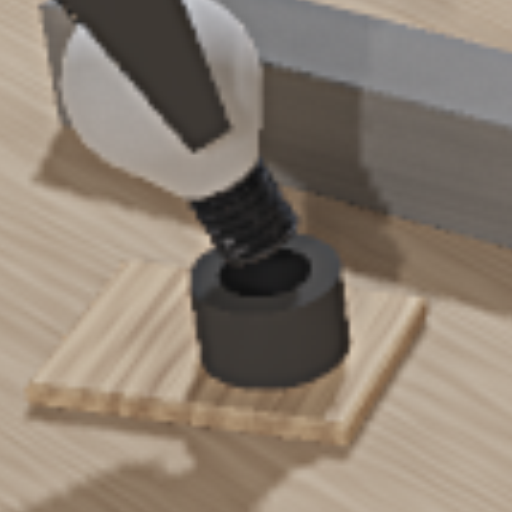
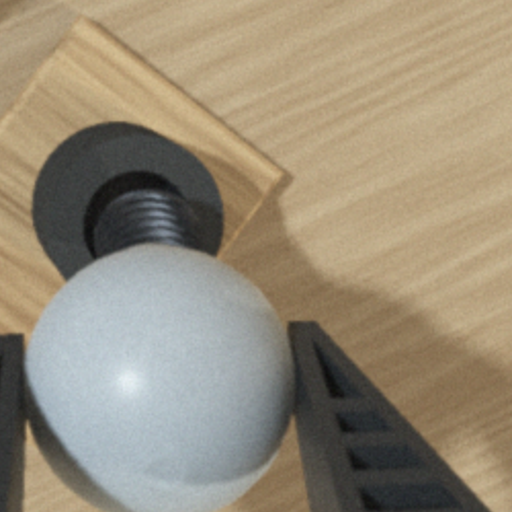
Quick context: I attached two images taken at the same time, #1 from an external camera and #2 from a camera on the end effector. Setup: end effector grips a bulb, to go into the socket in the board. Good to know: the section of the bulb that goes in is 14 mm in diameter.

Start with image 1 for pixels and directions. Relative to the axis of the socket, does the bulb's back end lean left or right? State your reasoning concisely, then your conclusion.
Leading end at (261, 240)
10 mm back along its center line: (230, 191)
If it were straight, that would be at (254, 187)
The difference has a component of 23.8 px left
At about 6.54 px/mm, that's 23.8 / 6.54 = 3.6 mm
Its back end leans asin(3.6 / 10) = 21° that way, so its leading end points right
=> Left
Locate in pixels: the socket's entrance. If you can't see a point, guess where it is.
(265, 272)
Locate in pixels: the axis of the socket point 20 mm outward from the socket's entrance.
(250, 166)
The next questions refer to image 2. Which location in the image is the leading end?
(147, 232)
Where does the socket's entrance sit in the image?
(137, 225)
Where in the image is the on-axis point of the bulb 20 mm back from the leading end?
(154, 322)
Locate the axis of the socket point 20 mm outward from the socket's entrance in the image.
(172, 256)
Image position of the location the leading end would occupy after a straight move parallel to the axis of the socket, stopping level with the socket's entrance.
(137, 224)
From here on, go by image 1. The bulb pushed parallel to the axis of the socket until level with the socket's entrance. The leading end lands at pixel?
(266, 271)
